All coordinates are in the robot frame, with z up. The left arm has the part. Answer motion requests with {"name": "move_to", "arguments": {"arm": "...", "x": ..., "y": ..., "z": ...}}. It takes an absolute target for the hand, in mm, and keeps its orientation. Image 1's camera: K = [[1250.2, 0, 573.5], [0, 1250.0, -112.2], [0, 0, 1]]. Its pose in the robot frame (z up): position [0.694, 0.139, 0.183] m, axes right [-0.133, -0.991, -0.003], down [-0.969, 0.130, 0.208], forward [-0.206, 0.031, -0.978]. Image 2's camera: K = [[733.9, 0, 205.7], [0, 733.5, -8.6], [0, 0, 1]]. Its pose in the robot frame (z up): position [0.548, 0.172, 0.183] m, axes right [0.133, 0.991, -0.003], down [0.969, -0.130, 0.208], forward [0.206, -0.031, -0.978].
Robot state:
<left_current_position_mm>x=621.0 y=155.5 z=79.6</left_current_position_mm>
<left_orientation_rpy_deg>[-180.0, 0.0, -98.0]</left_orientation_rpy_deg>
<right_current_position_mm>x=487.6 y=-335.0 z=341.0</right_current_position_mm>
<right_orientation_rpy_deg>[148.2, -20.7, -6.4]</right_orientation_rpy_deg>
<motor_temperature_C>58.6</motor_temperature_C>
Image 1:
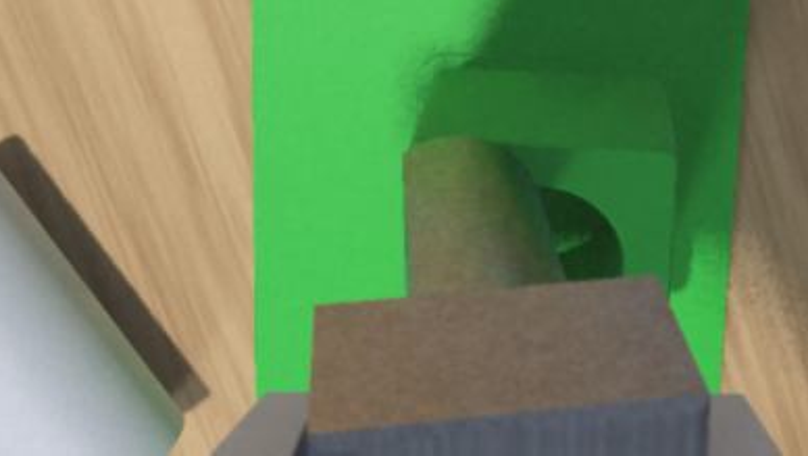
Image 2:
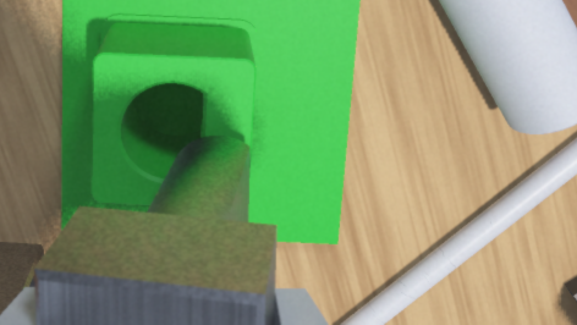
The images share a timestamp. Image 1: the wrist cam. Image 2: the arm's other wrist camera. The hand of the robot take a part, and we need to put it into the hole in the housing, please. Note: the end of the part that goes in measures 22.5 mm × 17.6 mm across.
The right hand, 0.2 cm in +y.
{"name": "move_to", "arguments": {"arm": "right", "x": 487.6, "y": -333.0, "z": 341.0}}
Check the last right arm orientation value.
[148.2, -20.7, -6.4]
